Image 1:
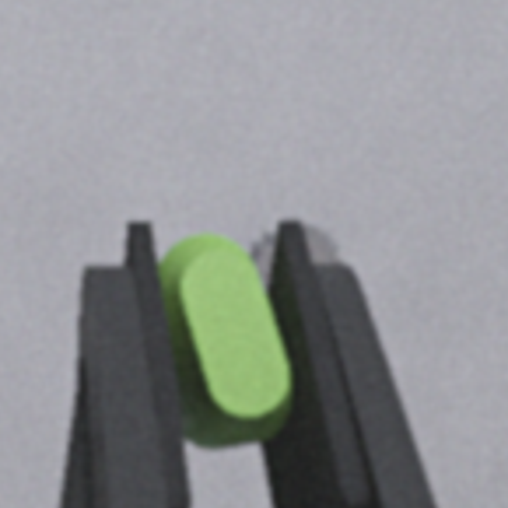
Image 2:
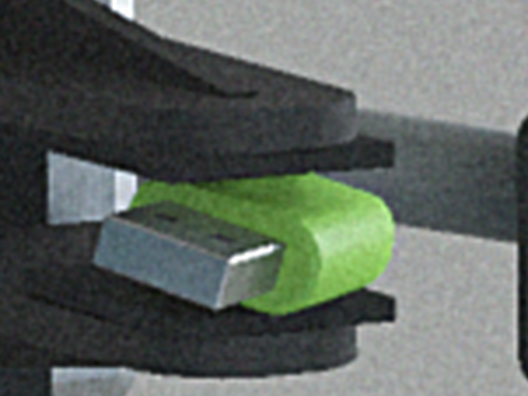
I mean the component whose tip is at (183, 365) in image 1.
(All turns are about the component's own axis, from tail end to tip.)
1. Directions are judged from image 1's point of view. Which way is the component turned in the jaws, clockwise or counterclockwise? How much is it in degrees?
counterclockwise, 16.1°

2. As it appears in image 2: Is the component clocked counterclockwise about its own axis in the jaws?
no

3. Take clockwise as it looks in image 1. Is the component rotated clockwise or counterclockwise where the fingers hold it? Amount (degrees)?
counterclockwise, 16.1°
